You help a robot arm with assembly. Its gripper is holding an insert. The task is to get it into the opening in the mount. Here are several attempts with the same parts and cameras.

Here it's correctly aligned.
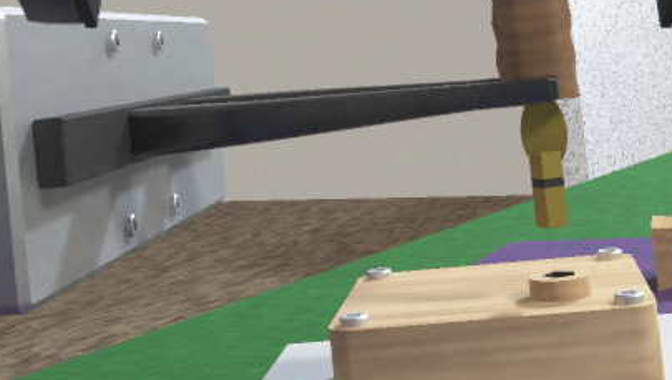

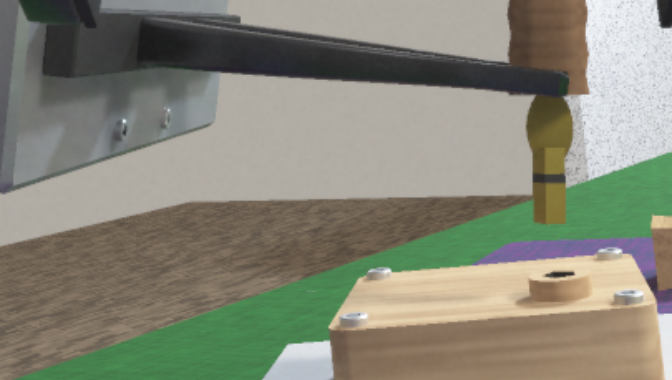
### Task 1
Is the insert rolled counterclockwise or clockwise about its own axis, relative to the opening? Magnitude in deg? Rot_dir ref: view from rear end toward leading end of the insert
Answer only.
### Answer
0°
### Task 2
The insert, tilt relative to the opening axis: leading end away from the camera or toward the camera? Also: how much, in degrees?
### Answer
toward, 2°
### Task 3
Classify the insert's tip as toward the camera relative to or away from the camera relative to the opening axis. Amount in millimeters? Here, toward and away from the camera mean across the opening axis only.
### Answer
toward, 2.2 mm
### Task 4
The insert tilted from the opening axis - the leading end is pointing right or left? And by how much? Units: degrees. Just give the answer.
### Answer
left, 5°
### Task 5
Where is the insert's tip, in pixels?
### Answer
(551,222)
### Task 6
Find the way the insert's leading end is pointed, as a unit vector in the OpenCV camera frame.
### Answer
[0.01, 1.00, -0.07]

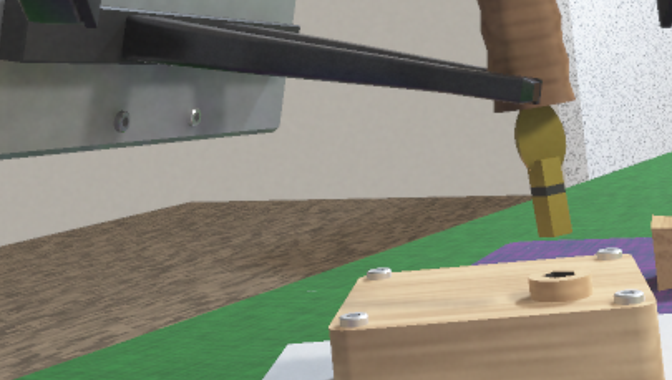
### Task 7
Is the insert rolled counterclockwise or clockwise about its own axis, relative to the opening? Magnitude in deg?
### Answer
counterclockwise, 9°
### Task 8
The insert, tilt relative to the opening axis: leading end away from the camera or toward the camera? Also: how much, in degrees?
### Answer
0°
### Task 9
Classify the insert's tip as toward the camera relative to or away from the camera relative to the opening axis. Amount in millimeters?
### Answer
toward, 6.5 mm
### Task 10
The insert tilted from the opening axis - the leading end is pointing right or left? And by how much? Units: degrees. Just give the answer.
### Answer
right, 3°
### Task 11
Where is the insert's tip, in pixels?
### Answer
(556,234)
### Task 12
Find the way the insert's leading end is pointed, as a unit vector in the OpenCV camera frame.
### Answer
[0.16, 0.99, -0.05]

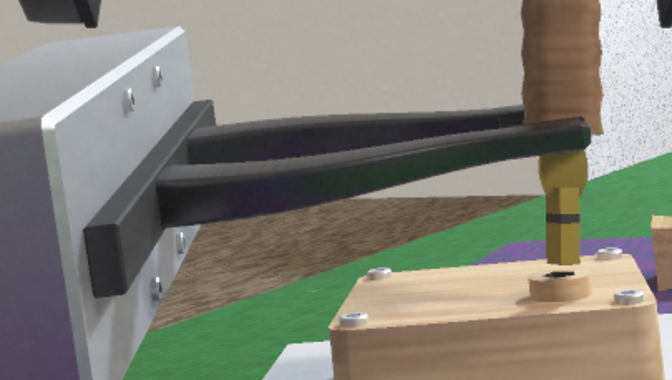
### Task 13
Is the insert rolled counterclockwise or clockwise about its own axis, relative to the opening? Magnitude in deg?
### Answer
counterclockwise, 6°
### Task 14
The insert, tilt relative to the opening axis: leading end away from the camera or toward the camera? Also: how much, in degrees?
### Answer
toward, 5°
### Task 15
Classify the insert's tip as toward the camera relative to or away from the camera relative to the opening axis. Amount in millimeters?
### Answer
toward, 4.3 mm
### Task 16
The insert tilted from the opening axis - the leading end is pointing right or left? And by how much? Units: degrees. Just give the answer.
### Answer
left, 6°
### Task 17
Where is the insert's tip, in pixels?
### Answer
(564,263)
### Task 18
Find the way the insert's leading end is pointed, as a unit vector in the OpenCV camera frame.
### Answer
[0.00, 0.99, -0.12]
